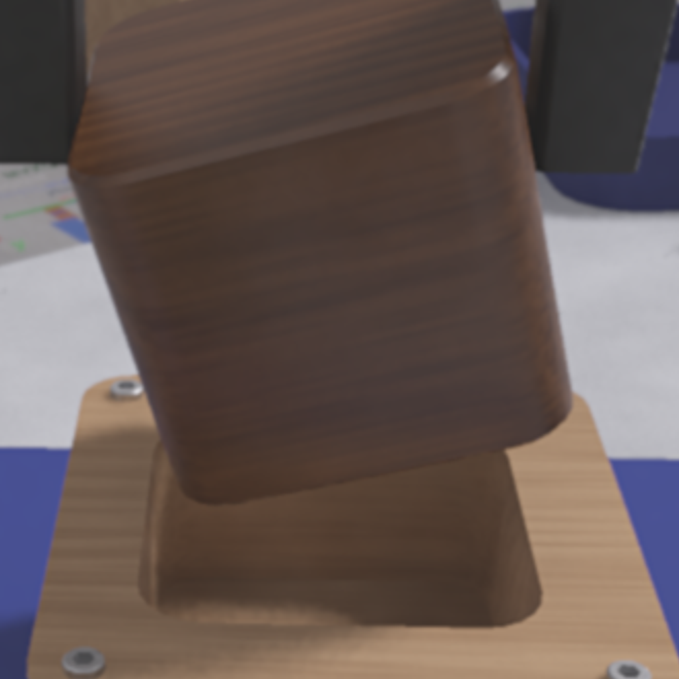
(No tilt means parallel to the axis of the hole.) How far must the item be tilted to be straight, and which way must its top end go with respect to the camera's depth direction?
7 degrees, top end away from the camera
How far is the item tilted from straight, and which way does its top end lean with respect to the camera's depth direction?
7 degrees, top end toward the camera
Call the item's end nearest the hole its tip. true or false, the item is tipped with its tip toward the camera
false
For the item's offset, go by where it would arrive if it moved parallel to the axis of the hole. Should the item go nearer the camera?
Yes
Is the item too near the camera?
No
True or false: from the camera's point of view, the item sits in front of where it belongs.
False
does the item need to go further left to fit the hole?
yes
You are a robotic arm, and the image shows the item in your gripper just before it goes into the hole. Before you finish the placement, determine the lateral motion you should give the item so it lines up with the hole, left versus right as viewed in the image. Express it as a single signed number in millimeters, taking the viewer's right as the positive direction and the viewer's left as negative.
-2.4 mm
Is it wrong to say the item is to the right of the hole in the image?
No
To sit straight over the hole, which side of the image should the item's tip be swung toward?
Left
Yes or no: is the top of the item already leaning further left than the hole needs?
yes
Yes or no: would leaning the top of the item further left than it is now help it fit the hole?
no
